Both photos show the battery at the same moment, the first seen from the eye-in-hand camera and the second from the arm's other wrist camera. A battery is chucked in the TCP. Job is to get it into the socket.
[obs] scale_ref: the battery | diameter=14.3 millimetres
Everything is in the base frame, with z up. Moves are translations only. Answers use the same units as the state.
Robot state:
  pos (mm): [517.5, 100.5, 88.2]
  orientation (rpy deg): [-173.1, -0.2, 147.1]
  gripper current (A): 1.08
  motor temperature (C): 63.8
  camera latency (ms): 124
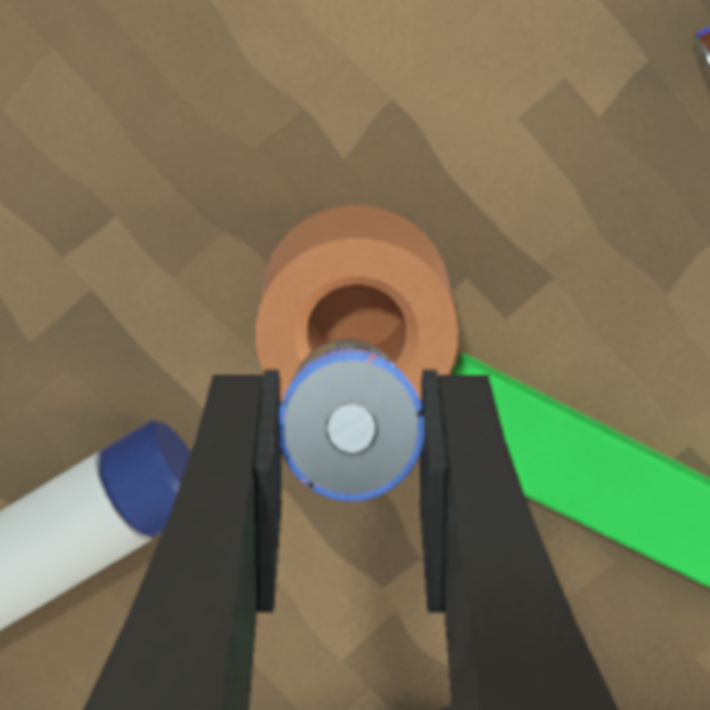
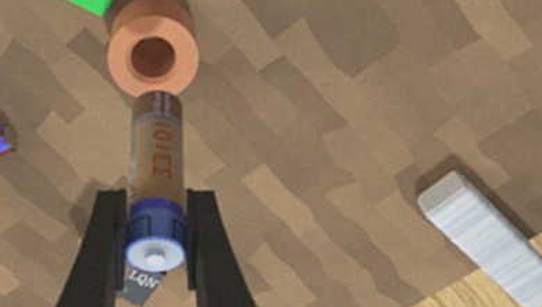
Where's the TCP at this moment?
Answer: [517.5, 100.5, 88.2]

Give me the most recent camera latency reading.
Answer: 124 ms
